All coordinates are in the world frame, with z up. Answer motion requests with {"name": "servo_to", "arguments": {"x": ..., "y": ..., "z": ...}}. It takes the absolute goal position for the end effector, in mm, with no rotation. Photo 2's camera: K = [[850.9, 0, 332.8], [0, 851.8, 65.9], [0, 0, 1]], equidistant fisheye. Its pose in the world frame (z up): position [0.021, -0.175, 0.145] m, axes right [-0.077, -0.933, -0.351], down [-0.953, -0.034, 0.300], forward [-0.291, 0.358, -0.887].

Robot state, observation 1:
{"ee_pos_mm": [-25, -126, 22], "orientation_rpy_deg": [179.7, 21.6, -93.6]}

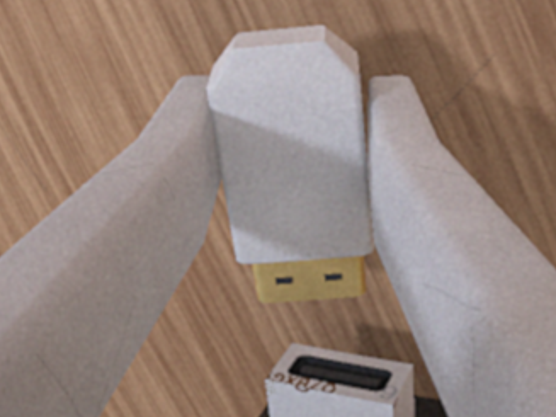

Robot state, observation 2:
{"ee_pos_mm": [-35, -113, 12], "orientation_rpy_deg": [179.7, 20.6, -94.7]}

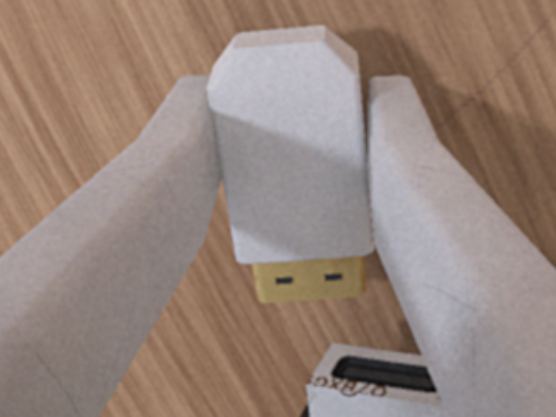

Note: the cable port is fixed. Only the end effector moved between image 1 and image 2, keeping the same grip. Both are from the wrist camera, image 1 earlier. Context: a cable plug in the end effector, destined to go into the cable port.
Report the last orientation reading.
[179.7, 20.6, -94.7]
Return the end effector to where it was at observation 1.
{"name": "servo_to", "arguments": {"x": -25, "y": -126, "z": 22}}
